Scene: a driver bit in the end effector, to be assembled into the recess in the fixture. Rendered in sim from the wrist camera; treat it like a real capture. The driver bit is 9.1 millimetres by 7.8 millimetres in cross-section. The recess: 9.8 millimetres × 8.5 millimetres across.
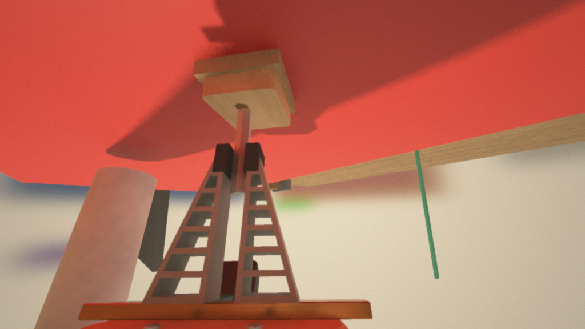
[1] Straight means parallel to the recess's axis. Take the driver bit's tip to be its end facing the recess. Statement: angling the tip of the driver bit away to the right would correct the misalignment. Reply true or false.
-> false

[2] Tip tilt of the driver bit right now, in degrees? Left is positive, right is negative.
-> -3°

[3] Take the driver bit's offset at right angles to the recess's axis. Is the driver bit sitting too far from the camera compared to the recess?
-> No

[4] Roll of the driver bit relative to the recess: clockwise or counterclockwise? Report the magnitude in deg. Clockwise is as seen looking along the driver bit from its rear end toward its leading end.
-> Hard to tell from this view: somewhere between 34° clockwise and 2° clockwise. I'd look again from closer, or from another side.
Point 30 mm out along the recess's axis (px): (240, 149)

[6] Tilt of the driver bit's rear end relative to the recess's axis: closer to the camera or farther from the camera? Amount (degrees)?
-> 13° closer
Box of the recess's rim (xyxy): [234, 103, 248, 110]
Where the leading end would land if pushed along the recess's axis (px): (245, 100)
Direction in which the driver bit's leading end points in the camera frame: [-0.03, -0.90, 0.44]
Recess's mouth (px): (241, 107)
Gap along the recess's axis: 8.0 mm
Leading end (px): (245, 111)
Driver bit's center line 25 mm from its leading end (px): (242, 146)
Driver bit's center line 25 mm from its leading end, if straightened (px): (243, 149)
